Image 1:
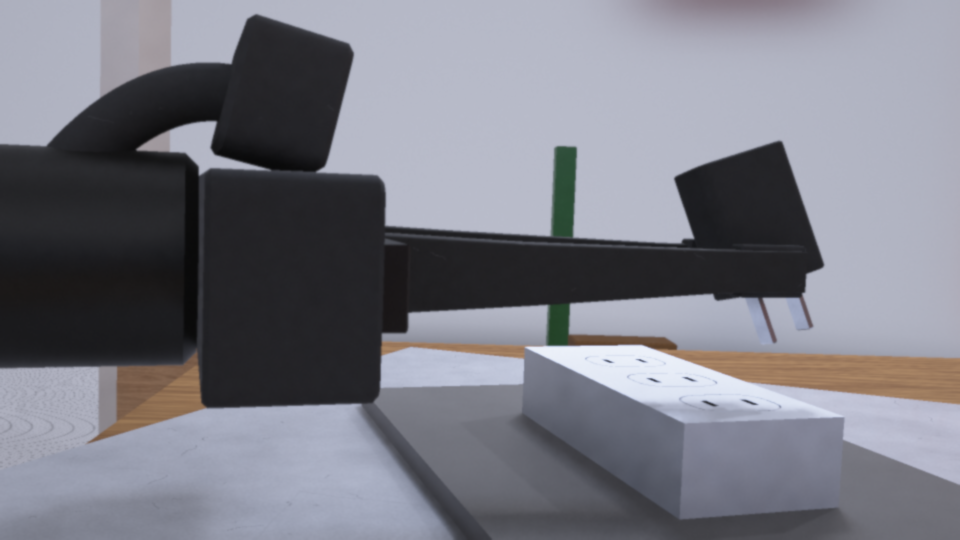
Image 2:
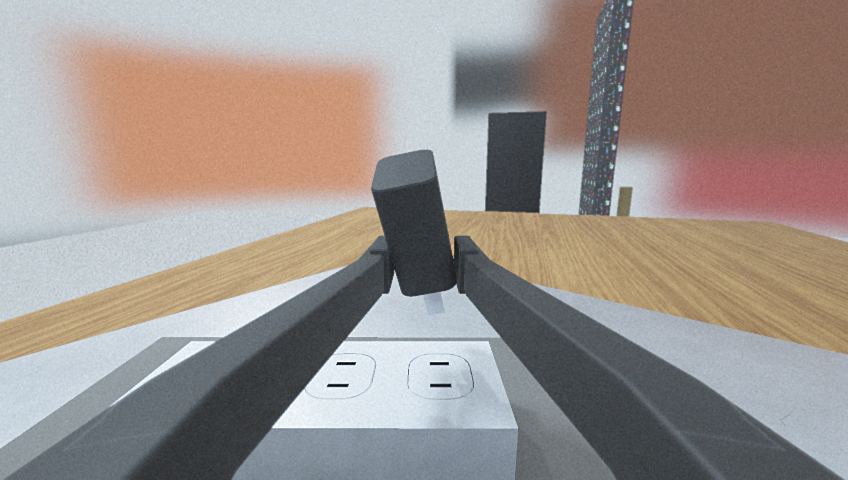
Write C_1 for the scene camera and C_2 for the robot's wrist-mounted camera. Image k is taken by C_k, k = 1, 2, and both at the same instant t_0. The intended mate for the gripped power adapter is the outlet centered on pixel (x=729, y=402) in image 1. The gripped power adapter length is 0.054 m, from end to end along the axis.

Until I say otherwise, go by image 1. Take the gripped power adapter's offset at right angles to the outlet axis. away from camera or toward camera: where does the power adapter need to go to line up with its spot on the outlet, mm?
toward camera, 11.2 mm
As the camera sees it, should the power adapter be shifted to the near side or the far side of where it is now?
the near side
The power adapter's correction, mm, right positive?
-14.6 mm
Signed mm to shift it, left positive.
14.6 mm
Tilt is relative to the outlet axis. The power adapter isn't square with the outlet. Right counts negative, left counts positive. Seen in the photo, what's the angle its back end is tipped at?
21°
